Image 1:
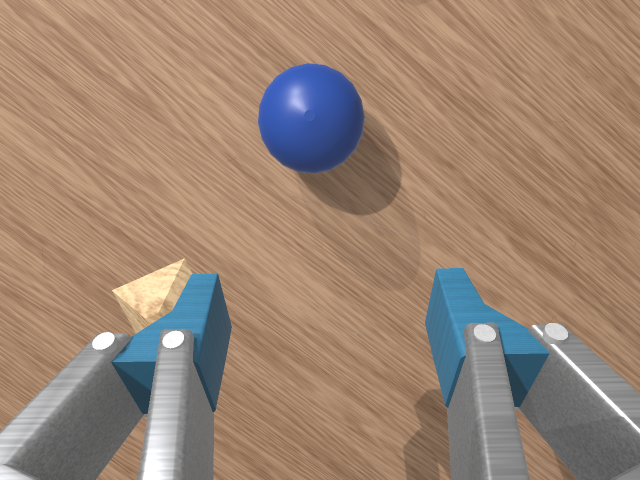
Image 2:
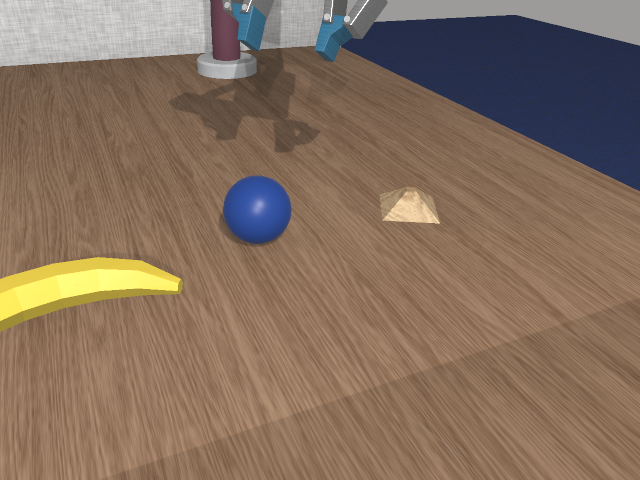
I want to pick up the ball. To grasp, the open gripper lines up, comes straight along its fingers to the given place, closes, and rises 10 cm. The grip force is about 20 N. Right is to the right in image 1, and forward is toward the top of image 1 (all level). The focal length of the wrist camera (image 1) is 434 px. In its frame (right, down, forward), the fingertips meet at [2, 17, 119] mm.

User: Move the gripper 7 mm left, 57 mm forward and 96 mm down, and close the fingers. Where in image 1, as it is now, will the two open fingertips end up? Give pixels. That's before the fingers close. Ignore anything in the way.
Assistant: [251, 116] and [371, 112]

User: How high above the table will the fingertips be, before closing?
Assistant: 35 mm

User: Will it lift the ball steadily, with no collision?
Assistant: Yes

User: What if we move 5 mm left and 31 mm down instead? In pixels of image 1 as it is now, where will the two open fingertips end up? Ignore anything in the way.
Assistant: [232, 272] and [394, 268]

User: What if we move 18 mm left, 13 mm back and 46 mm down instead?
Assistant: [207, 293] and [352, 290]

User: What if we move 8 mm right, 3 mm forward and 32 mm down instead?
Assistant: [270, 262] and [432, 259]

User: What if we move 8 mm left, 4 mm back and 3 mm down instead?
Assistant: [199, 310] and [397, 305]

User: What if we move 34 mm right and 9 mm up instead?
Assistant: [350, 314] and [572, 310]

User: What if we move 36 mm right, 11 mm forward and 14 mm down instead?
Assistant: [355, 251] and [543, 246]

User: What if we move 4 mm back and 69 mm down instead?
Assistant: [261, 257] and [391, 254]
